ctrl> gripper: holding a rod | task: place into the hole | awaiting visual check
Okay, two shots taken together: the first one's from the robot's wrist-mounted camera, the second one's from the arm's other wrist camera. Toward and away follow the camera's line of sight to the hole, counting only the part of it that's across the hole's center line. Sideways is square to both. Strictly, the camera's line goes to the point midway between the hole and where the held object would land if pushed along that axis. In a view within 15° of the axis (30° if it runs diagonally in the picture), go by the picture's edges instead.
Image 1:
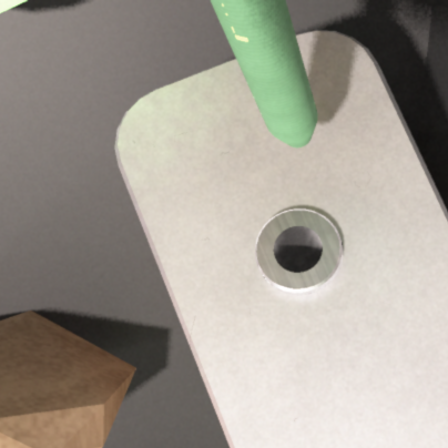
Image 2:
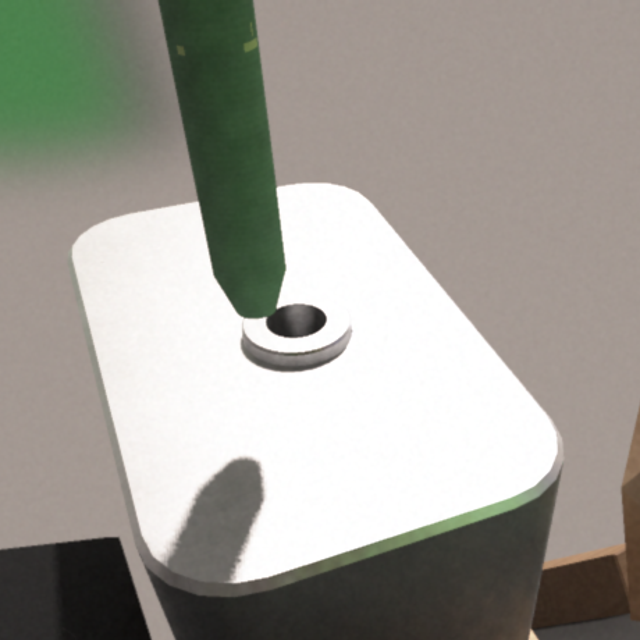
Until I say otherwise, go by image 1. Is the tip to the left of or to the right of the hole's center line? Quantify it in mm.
Right, 7.3 mm
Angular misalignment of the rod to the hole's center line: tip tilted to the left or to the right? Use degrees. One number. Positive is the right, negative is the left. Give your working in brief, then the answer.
Tip at (297, 133)
20 mm back along its center line: (268, 53)
If it were straight, that would be at (269, 48)
The difference has a component of 2.6 px to the left
At about 7.53 px/mm, that's 2.6 / 7.53 = 0.3 mm
Its rear end leans asin(0.3 / 20) = 1° that way, so its tip points to the right
=> 1
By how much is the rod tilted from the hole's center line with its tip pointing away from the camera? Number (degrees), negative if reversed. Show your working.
If it were straight, the rod would be seen about 33° from end-on
It's seen about 31° from end-on
Its rear end leans 33 - 31 = 2° nearer to the camera, so its tip points further from the camera
=> 2
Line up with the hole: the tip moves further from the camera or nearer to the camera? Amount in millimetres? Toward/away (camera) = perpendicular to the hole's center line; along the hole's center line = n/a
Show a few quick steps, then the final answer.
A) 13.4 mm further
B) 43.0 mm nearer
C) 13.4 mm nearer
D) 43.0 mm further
Image 1: tip at (297, 133), hole at (298, 249)
Image 2: tip at (256, 308), hole at (296, 320)
Let g be the gap along the axis, d the offset away from image 1's camera, and s the offset to the right in image 1
s ≈ 7.3 mm
In image 1 it looks 16.5 mm out along the axis: 0.41 g + 0.91 d - 0.07 s = 16.5
In image 2 it looks 1.8 mm out along the axis: 0.83 g - 0.54 d - 0.11 s = 1.8
Solving: g = 11.8 mm, d = 13.4 mm
=> C
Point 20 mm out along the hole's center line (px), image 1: (272, 197)
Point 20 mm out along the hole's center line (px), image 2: (278, 183)
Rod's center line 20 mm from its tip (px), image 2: (227, 132)
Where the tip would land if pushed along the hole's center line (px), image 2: (270, 387)
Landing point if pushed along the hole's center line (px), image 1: (309, 170)
